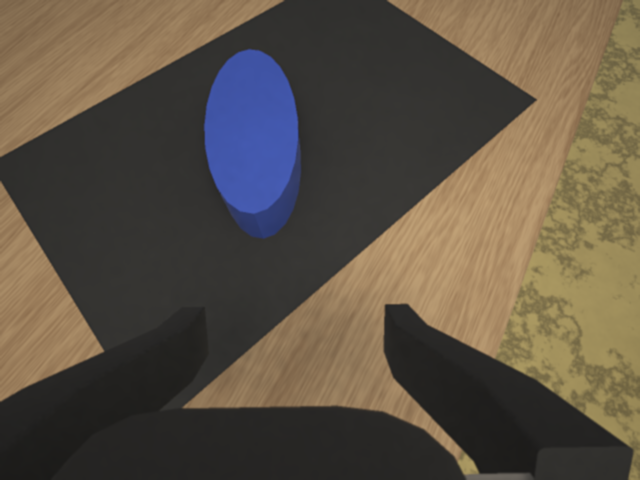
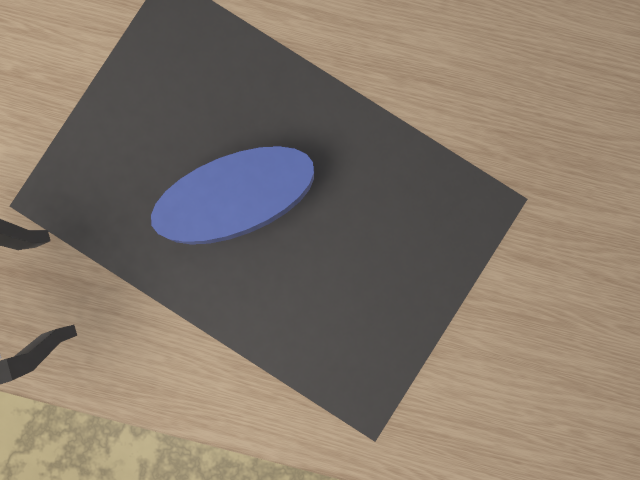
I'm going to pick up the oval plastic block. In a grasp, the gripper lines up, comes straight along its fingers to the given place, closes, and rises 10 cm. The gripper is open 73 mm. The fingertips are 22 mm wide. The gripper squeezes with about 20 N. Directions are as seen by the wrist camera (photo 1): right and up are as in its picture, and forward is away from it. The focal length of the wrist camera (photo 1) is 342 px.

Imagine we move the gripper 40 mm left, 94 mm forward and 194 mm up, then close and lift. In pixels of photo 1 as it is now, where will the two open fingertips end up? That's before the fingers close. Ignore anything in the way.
(194, 12) and (300, 11)

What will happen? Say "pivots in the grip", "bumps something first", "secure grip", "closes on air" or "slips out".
closes on air
